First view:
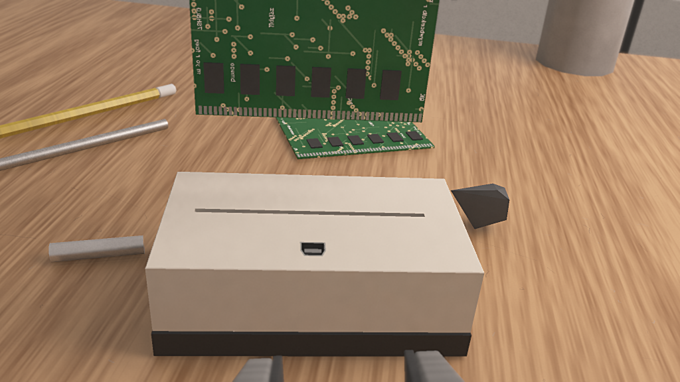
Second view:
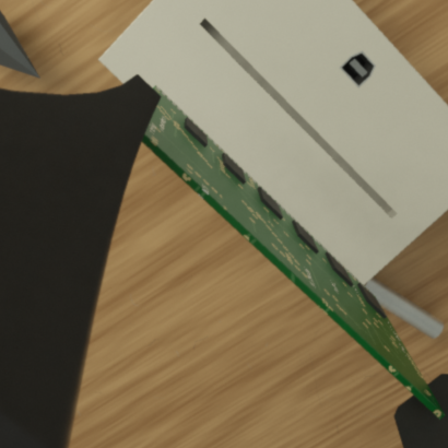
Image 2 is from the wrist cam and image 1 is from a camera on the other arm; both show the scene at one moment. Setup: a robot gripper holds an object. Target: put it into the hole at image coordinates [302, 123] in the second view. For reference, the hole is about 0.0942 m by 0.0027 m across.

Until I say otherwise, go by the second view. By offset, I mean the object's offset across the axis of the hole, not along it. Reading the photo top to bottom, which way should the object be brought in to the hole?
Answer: Toward the top
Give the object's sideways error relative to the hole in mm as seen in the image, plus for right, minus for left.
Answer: -14 mm
